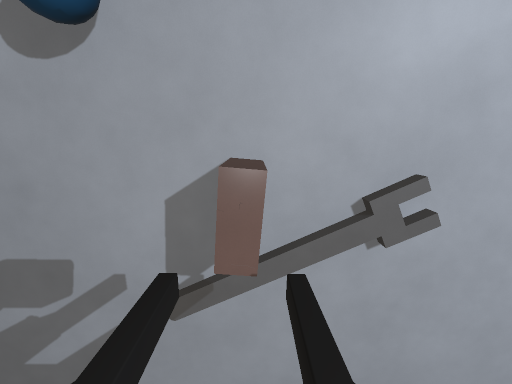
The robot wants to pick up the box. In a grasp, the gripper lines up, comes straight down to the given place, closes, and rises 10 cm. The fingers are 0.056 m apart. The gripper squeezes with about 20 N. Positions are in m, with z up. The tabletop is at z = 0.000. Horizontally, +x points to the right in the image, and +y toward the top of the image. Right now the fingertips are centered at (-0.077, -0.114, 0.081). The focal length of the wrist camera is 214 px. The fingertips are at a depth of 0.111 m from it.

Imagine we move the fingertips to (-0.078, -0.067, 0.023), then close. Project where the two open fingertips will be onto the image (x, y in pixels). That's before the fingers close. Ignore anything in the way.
(198, 176) and (275, 177)

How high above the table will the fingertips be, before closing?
0.023 m

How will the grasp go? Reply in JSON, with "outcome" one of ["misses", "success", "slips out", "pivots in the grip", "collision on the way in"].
{"outcome": "success"}

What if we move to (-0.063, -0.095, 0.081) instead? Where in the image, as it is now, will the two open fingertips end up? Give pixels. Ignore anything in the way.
(204, 251) and (316, 252)

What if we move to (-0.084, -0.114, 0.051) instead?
(184, 254) and (269, 255)

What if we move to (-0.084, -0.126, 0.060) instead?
(181, 280) and (270, 281)

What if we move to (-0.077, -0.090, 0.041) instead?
(196, 215) and (278, 216)

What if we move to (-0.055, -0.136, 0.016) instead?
(234, 257) and (300, 257)

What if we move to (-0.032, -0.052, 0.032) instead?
(262, 156) and (345, 157)
